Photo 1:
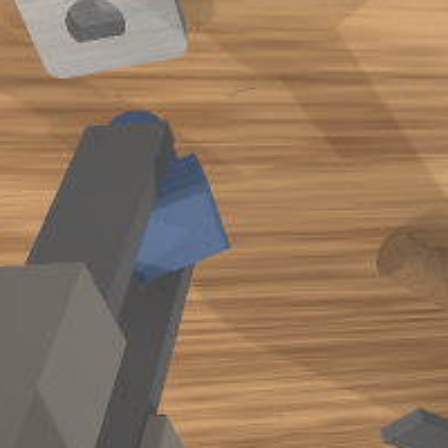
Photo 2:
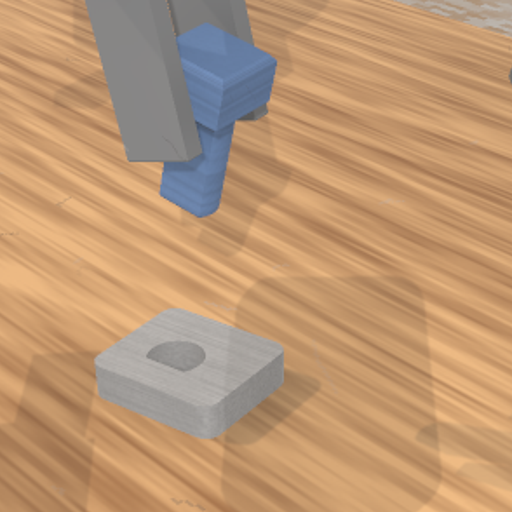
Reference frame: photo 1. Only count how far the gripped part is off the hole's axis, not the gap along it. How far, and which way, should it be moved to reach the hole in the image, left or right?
7.6 mm left
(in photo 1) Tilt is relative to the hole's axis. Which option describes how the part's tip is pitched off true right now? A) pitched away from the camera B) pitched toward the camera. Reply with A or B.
A
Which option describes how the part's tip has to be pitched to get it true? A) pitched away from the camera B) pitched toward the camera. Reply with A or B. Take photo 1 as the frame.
B
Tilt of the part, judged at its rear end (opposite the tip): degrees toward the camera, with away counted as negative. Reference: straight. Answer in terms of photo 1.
5.5°
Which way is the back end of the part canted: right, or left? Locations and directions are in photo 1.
It's canted right.
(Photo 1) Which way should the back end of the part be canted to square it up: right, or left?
It should be canted left.
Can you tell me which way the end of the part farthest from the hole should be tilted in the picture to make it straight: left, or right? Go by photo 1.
Left
